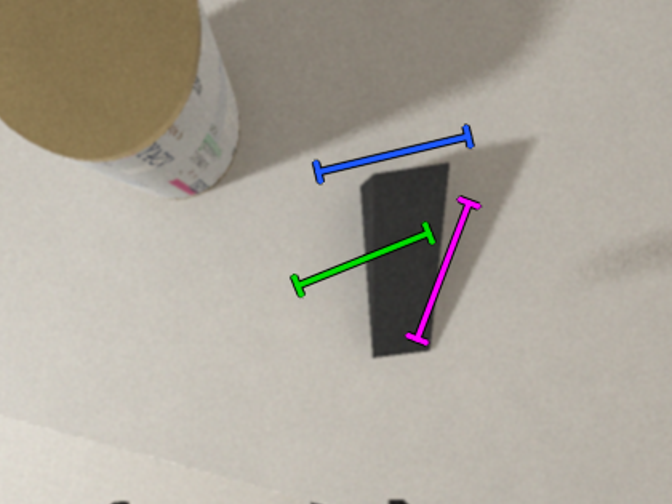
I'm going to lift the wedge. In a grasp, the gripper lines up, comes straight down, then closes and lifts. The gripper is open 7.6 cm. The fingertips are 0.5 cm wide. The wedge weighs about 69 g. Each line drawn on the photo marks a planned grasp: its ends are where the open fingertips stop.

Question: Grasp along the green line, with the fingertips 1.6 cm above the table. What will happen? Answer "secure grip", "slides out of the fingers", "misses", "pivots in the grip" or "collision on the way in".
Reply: collision on the way in
